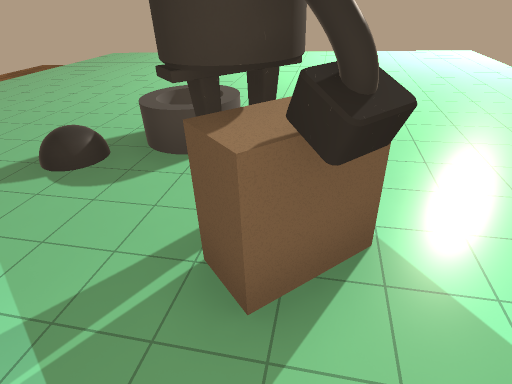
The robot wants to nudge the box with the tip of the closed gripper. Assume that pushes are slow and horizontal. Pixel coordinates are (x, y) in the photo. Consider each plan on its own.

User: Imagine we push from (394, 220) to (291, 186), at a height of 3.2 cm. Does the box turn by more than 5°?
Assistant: Yes

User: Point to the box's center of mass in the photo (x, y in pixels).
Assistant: (290, 191)

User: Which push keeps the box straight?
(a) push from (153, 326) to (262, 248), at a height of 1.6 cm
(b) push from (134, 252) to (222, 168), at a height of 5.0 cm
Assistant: (a)
